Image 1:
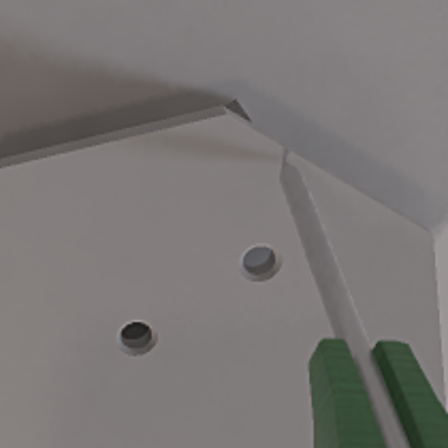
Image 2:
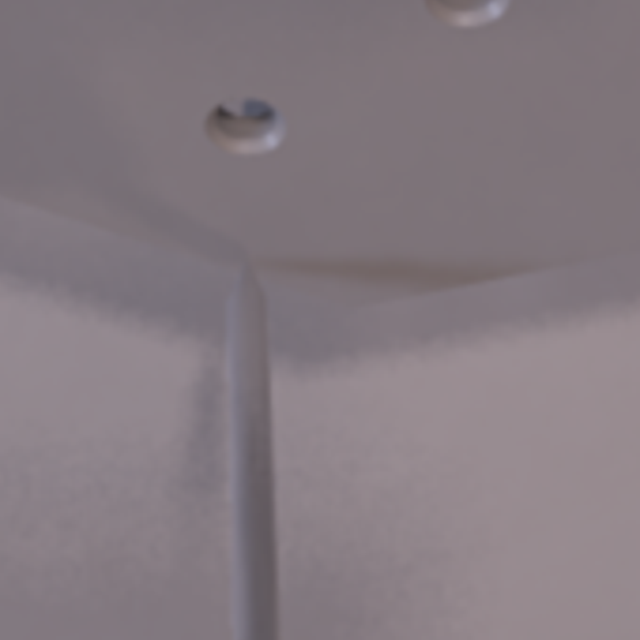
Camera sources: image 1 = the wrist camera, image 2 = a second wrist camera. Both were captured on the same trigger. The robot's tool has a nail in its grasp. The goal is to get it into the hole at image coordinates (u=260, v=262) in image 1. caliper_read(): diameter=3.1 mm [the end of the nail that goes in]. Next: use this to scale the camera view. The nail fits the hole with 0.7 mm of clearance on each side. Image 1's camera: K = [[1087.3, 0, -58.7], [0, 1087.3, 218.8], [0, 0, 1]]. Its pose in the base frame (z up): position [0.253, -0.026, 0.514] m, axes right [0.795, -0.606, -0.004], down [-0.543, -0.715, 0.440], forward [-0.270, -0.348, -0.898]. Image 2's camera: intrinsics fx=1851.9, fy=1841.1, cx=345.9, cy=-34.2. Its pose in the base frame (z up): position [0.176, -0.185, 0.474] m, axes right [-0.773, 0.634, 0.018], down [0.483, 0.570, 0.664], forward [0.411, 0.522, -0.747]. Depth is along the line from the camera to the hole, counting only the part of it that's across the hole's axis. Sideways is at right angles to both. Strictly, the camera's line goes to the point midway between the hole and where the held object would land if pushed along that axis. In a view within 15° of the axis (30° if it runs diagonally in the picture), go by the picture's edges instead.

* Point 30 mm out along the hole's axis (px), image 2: (234, 475)
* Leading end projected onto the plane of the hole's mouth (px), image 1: (283, 159)
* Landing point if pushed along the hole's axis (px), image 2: (246, 262)
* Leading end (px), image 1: (284, 160)
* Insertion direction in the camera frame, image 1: [0.00, -0.44, 0.90]
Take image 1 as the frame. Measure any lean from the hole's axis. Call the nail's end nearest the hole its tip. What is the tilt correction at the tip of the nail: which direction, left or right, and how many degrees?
Left, 8°
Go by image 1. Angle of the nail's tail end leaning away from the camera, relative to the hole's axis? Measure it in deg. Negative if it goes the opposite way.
+6
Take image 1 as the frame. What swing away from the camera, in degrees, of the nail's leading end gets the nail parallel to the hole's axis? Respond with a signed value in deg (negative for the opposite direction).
+6
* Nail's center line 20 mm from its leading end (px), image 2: (251, 452)
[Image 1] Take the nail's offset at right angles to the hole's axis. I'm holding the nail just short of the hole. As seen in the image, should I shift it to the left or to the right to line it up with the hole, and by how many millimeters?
To the left, 9.9 mm
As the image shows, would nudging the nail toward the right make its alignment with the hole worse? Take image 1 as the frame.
Yes
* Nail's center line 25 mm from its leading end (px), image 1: (327, 275)
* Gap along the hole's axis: 0.2 mm
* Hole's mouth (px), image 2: (245, 126)
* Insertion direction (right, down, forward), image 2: [-0.02, -0.66, 0.75]
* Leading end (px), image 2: (246, 264)
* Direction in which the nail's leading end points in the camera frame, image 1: [0.06, -0.58, 0.82]
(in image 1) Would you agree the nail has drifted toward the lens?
Yes
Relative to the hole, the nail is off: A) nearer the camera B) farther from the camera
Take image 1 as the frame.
A
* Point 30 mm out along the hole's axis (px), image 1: (327, 386)
